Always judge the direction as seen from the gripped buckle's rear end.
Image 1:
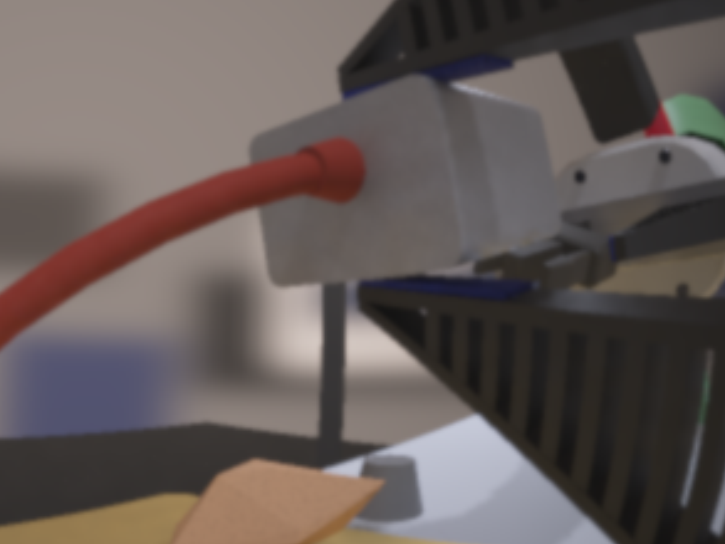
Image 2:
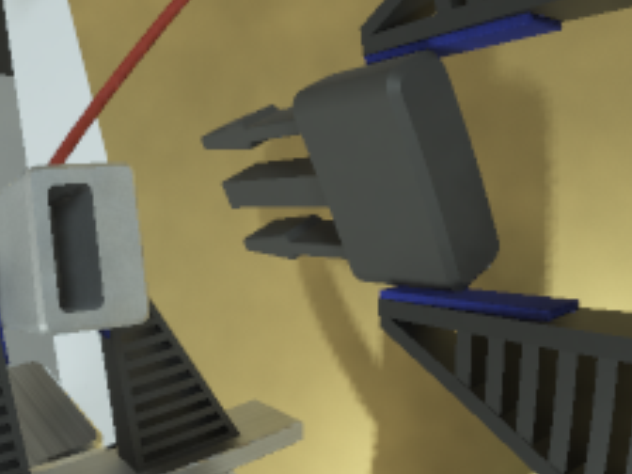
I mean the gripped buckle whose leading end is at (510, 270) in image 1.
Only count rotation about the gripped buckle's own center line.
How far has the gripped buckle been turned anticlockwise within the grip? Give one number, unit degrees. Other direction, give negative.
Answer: 22
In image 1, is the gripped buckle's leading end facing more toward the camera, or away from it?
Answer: toward
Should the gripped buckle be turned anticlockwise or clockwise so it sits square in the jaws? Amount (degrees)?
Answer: clockwise, 22°
